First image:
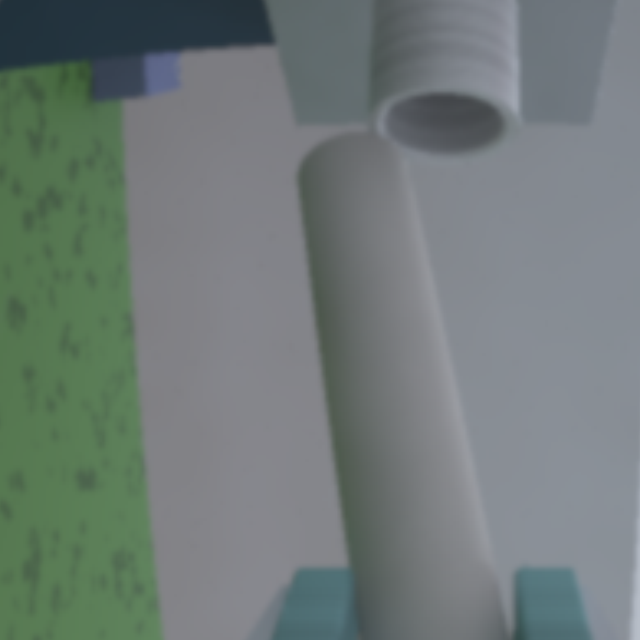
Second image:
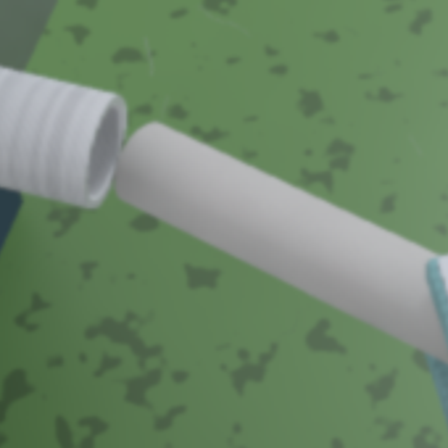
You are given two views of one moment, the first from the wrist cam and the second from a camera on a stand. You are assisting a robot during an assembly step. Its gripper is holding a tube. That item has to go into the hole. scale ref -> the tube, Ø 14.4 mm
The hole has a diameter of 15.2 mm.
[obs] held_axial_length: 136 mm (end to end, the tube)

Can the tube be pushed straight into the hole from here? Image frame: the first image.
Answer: Not yet. Tilt the tube's rear end 9 degrees left and 19 degrees farther from the camera, pivoting on its tip. Move the tube 11.4 mm right and 7.7 mm closer to the camera. Then push it straight in.
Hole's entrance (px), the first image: [443, 127]
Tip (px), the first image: [352, 174]
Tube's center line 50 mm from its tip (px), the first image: [408, 495]
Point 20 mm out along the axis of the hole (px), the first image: [442, 270]
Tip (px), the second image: [142, 162]
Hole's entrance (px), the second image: [105, 152]
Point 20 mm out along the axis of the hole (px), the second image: [221, 179]
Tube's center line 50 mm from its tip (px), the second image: [382, 279]
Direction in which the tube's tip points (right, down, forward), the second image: [-0.79, -0.34, 0.51]
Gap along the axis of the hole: 2.7 mm
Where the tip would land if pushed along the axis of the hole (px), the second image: [127, 158]
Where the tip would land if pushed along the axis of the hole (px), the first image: [353, 156]
